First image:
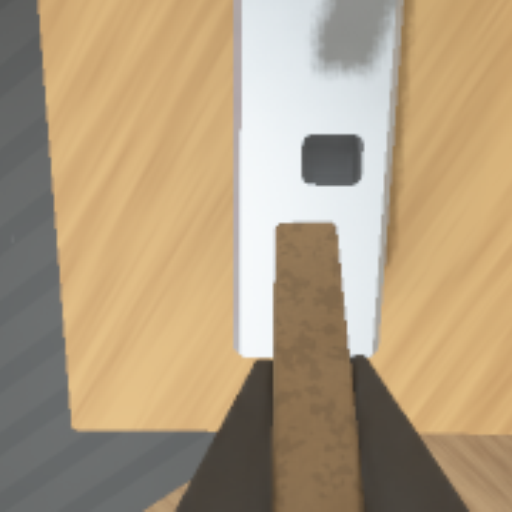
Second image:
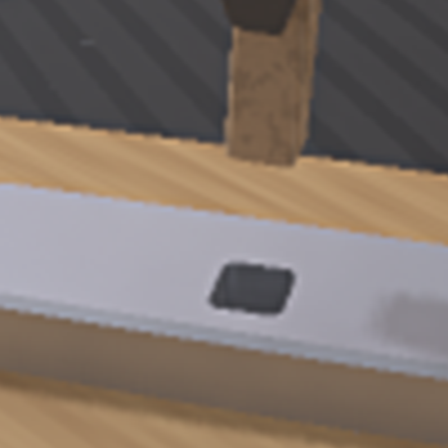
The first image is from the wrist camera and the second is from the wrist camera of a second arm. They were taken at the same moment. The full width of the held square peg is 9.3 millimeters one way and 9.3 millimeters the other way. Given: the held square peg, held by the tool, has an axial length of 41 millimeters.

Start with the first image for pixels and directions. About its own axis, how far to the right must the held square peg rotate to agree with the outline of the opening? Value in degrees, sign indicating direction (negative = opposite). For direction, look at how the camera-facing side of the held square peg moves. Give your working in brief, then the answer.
Across its leading end, its midline runs from (274, 250) to (337, 248)
Matched to the opening, that would run from (274, 249) to (337, 249)
So it's rolled about 2° to the left
=> 2

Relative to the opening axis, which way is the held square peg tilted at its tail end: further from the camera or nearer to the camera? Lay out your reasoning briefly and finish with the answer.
If it were straight, the held square peg would be seen about 45° from end-on
It's seen about 40° from end-on
Its tail end leans 45 - 40 = 5° nearer to the camera, so its leading end points further from the camera
=> nearer
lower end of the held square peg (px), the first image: (306, 249)
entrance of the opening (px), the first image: (332, 160)
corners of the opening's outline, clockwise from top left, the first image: (302, 133), (364, 134), (361, 185), (300, 184)
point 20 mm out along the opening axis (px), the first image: (338, 253)
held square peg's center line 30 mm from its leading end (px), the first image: (314, 443)
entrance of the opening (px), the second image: (252, 288)
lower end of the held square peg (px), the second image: (266, 143)
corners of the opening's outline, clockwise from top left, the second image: (226, 259), (300, 270), (280, 318), (203, 306)
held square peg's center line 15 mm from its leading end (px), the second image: (274, 44)
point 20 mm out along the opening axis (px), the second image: (248, 165)
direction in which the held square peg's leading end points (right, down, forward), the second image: [-0.11, 0.77, 0.63]
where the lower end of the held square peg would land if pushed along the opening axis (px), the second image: (268, 267)
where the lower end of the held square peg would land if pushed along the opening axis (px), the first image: (304, 155)

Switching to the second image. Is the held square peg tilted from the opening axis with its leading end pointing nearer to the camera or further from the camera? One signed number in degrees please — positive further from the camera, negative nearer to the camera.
2
